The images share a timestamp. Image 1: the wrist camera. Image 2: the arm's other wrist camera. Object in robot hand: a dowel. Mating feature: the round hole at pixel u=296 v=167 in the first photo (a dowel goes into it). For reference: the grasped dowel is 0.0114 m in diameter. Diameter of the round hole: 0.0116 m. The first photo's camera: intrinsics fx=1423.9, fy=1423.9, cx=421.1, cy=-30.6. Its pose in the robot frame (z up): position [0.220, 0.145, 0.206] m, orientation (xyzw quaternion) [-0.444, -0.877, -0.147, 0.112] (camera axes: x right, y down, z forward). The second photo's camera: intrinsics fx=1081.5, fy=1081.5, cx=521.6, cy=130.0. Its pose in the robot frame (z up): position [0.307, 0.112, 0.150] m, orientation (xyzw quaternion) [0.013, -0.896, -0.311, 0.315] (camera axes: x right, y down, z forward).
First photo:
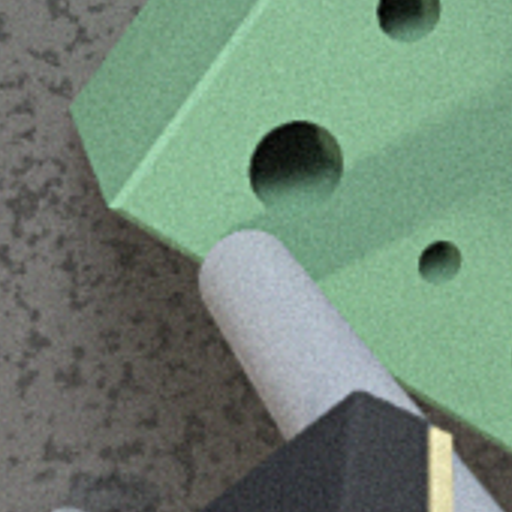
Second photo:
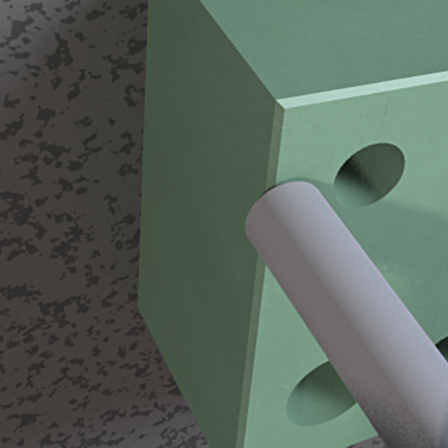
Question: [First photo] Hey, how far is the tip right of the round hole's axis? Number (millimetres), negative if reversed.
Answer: -6.6

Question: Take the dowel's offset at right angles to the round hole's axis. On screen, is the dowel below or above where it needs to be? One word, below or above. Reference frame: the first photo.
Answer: below

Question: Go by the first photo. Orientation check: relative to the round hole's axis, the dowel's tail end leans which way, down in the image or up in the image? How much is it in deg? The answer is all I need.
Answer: 0 deg

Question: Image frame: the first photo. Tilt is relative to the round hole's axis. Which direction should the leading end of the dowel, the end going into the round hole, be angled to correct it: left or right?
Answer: right

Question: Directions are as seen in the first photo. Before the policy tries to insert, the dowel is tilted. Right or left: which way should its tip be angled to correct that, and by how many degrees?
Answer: Right, 2 degrees

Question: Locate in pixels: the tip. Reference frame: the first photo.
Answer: [246, 276]

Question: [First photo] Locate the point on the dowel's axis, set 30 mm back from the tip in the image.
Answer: [321, 383]

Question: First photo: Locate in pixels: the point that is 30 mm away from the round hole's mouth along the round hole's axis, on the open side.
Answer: [370, 254]

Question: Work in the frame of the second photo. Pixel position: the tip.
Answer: [283, 214]

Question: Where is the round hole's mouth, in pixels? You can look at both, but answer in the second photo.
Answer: [369, 175]

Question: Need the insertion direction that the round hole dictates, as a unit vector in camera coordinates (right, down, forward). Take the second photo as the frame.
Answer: [-0.56, -0.57, 0.61]

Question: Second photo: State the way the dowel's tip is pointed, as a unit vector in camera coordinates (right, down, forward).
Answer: [-0.57, -0.58, 0.58]

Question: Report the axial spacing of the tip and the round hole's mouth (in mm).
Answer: 1.3 mm

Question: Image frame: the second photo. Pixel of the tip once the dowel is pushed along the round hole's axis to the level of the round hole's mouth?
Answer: [279, 208]

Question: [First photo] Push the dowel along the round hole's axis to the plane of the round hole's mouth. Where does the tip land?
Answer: [243, 272]

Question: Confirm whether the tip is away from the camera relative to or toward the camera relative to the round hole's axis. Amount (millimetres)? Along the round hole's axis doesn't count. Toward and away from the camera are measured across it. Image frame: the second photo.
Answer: Toward, 5.6 mm

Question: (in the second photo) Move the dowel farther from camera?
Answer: Yes
